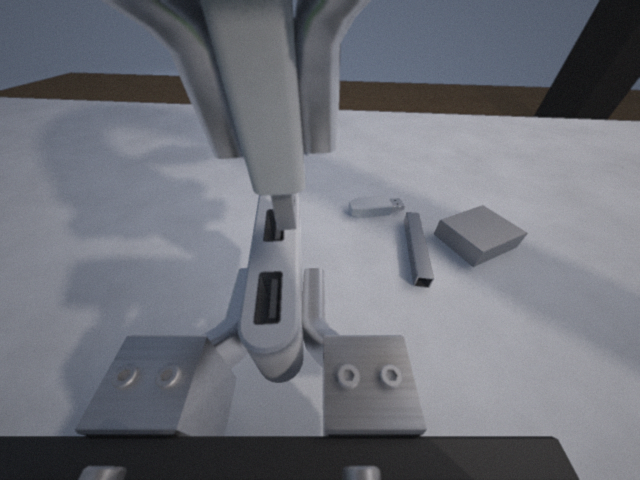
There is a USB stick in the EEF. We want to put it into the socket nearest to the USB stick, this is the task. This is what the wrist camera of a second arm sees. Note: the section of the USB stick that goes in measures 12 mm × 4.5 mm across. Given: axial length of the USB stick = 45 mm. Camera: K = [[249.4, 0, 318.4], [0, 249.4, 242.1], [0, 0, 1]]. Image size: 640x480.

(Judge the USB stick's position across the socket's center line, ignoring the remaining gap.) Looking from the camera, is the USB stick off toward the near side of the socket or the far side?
Near side
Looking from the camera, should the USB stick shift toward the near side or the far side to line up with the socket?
Far side
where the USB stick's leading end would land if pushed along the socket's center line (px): [290, 233]
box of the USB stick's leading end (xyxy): [277, 198, 297, 231]
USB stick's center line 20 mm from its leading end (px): [275, 134]
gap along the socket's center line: 7.4 mm
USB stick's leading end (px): [287, 213]
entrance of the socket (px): [274, 224]
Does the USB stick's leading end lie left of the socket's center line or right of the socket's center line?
right
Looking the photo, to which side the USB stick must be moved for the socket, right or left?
Left
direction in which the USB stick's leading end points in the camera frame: [0.03, 0.66, 0.75]
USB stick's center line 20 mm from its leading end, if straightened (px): [278, 134]
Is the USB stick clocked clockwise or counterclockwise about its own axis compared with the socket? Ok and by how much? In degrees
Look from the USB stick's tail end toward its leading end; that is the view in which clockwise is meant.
0 degrees
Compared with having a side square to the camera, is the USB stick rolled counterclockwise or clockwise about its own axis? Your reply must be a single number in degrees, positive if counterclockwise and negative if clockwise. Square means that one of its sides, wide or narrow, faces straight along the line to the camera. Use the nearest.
-7
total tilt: 2 degrees
